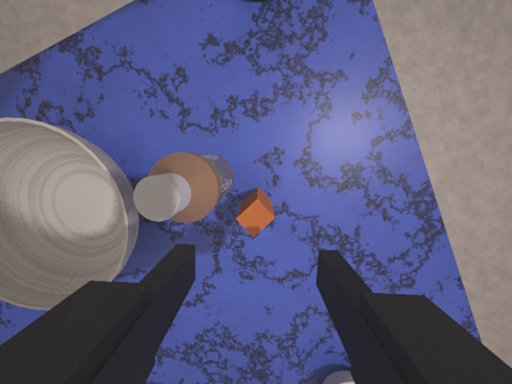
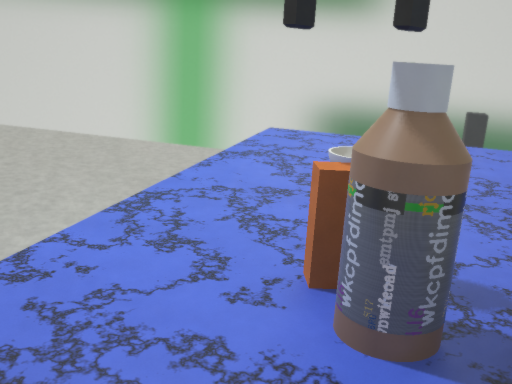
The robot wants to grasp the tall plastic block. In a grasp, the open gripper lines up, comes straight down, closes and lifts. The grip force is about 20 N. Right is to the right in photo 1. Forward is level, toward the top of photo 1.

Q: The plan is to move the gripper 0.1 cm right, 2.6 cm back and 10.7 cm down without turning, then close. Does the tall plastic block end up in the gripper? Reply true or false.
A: false
